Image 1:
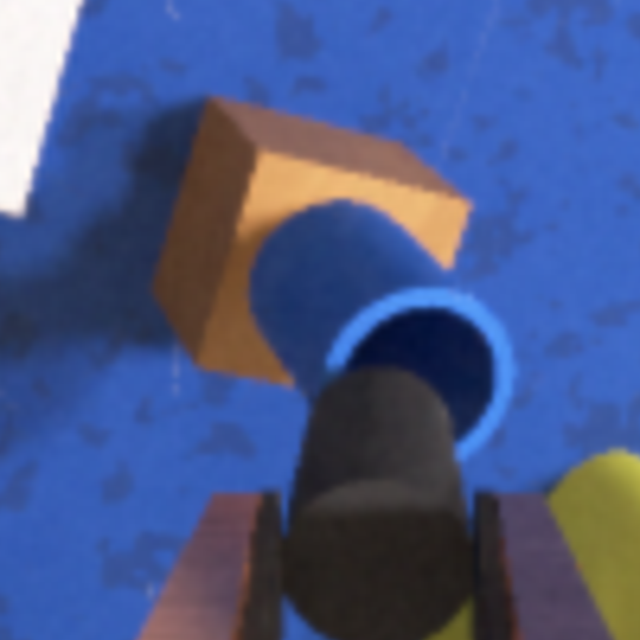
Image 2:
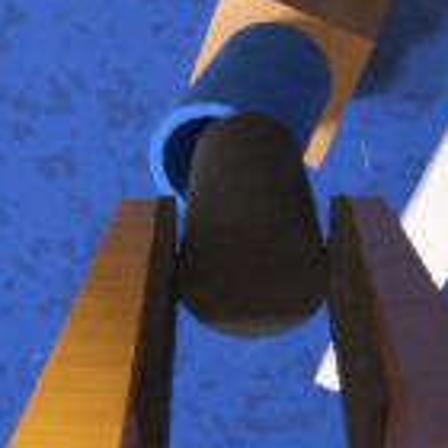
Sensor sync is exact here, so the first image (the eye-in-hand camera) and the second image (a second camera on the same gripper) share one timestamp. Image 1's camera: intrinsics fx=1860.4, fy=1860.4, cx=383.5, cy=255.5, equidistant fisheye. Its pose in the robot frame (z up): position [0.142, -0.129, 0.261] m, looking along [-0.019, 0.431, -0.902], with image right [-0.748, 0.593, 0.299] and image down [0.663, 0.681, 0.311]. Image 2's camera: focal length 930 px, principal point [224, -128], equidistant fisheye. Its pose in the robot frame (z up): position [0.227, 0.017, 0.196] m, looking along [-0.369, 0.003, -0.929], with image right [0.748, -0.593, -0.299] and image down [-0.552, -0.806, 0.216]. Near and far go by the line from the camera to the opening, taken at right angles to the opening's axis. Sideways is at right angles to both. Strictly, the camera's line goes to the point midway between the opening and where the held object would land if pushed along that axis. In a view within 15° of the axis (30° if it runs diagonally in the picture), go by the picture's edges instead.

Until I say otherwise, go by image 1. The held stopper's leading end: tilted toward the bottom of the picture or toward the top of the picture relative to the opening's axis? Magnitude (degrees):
up, 1°

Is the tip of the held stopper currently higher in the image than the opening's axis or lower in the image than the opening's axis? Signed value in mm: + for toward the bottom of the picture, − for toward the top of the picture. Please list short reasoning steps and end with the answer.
Leading end at [378, 433], opening at [418, 384]
Gap along the axis ≈ 2.7 mm
Pushed straight in, it lands at [371, 424]
Its miss has a component of 34.1 px toward the bottom of the picture
Scale that way ≈ 7.73 px/mm
Offset = 34.1 / 7.73 = 4.4 mm
=> +4.4

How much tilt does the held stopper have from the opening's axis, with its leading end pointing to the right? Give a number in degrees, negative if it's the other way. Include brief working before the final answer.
Leading end at [378, 433]
30 mm back along its center line: [377, 557]
If it were straight, that would be at [464, 547]
The difference has a component of 83.7 px to the left
At about 9.34 px/mm, that's 83.7 / 9.34 = 9.0 mm
Its back end leans asin(9.0 / 30) = 17° that way, so its leading end points to the right
=> +17
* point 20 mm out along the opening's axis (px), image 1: [476, 452]
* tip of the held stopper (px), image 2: [247, 158]
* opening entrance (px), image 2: [217, 168]
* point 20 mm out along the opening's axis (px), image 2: [176, 234]
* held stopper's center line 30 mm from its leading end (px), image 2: [253, 271]
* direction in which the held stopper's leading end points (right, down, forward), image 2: [0.00, -0.22, 0.98]
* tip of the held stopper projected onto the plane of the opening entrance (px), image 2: [252, 150]
